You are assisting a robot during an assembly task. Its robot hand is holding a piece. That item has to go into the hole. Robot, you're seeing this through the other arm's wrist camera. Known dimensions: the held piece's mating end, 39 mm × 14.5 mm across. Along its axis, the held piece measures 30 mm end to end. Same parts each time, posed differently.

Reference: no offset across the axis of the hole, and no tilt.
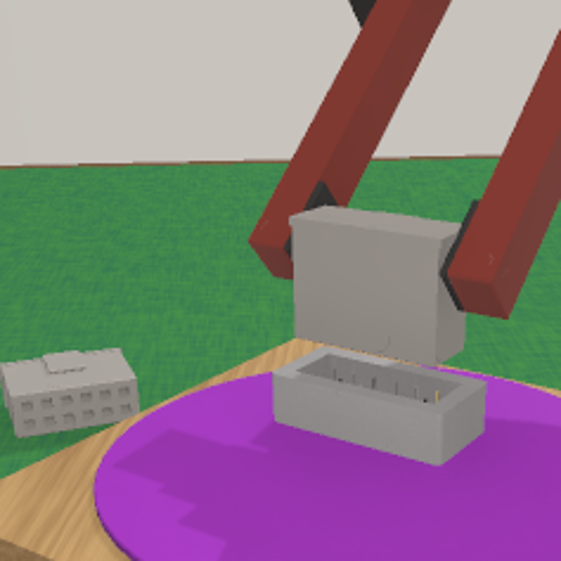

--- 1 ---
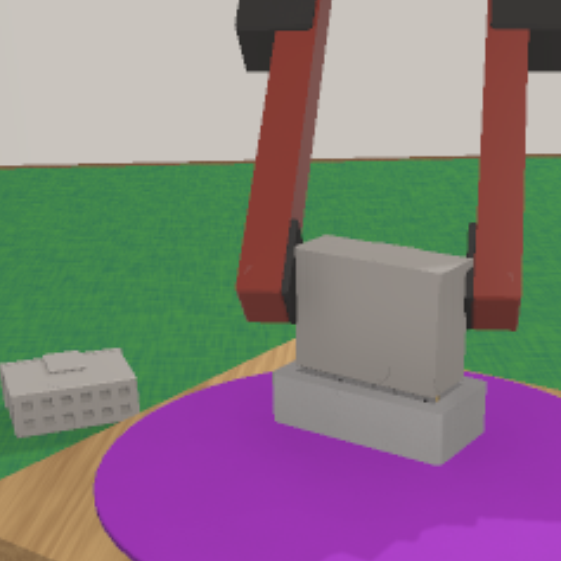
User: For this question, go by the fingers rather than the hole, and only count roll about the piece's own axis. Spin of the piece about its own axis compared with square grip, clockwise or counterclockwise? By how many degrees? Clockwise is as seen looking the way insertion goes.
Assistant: clockwise, 25.8°
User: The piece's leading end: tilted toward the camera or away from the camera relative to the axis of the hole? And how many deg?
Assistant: away, 0.3°
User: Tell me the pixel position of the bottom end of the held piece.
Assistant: [378, 372]
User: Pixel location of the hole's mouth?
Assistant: [377, 377]
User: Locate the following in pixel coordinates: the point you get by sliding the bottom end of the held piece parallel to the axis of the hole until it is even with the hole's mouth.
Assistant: [378, 377]

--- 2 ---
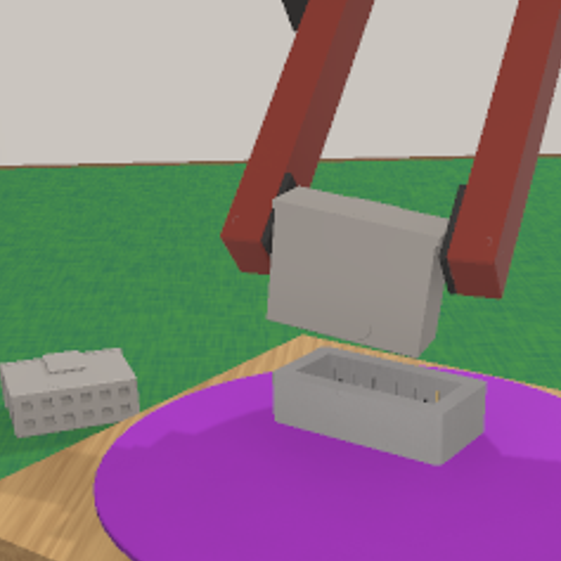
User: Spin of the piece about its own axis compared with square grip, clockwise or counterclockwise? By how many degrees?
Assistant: clockwise, 0.1°
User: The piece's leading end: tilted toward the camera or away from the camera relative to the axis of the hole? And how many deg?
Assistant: away, 3.9°
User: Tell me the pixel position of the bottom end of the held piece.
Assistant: [351, 329]
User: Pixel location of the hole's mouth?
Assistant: [377, 377]
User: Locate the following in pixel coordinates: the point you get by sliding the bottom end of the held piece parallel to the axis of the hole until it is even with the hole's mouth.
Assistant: [351, 370]

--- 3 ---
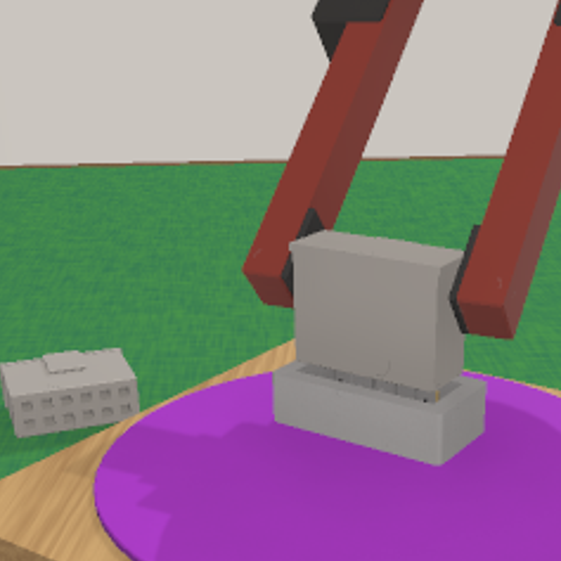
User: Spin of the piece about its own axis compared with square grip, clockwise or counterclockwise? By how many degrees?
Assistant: clockwise, 7.6°
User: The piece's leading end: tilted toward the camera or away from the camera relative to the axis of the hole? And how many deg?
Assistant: away, 0.1°
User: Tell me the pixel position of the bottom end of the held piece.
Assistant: [377, 367]
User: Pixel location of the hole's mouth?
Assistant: [377, 377]
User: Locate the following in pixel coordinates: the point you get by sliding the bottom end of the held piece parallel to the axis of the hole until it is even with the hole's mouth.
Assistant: [377, 377]

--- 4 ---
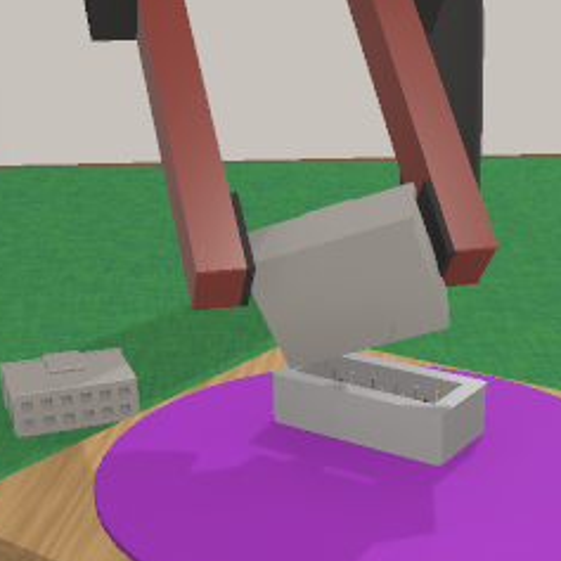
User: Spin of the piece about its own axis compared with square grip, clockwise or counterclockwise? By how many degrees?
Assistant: clockwise, 21.7°
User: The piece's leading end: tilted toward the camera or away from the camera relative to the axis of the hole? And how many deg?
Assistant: away, 16.3°
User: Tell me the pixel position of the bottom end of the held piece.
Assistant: [369, 331]
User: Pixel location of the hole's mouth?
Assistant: [377, 377]
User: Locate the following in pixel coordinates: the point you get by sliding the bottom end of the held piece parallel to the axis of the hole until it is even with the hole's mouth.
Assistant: [368, 382]

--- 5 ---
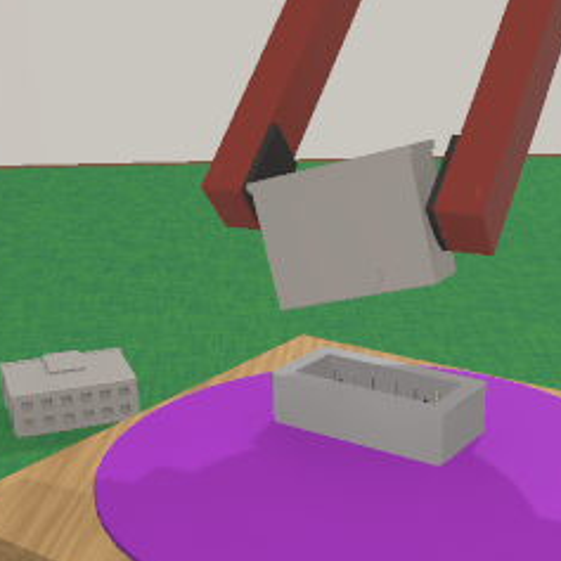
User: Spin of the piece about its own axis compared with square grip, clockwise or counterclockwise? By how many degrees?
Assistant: counterclockwise, 2.6°
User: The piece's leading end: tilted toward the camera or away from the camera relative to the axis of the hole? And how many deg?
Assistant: toward, 9.4°
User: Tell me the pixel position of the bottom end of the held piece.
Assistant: [367, 291]
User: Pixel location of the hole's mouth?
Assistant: [377, 377]
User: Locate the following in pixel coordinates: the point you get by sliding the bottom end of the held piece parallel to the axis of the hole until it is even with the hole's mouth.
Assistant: [367, 384]

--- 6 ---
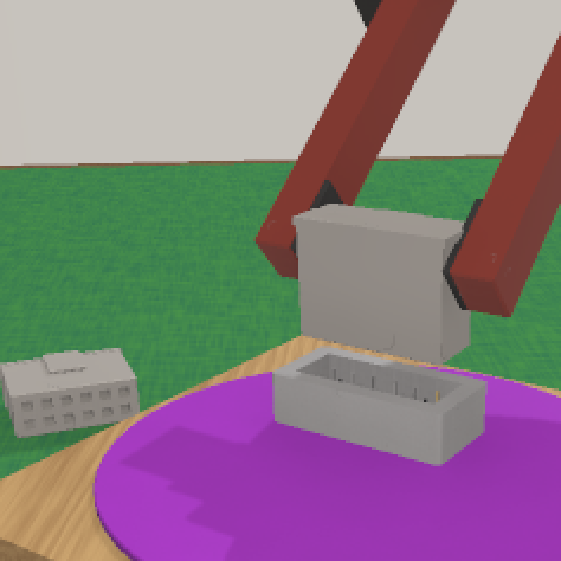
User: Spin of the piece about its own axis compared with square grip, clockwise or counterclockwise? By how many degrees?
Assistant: 0.0°
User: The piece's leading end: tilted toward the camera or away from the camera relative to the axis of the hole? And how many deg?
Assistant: away, 1.9°
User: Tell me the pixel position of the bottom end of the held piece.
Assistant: [383, 341]
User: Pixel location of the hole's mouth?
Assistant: [377, 377]
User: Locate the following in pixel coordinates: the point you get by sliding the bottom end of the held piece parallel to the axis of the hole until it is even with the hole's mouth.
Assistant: [383, 374]

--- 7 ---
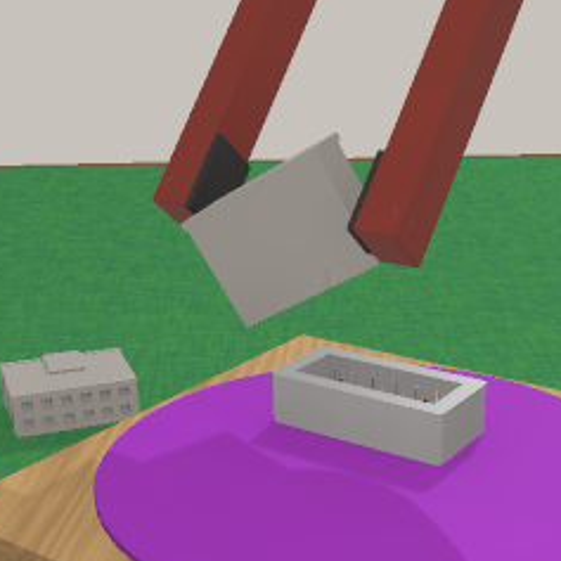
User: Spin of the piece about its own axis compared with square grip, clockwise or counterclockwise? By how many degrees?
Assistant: counterclockwise, 17.6°
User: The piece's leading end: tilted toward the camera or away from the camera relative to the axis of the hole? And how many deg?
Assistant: toward, 5.2°
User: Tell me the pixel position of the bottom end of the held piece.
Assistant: [320, 287]
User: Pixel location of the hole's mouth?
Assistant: [377, 377]
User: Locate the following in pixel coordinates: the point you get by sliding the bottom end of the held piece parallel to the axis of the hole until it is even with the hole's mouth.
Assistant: [321, 364]
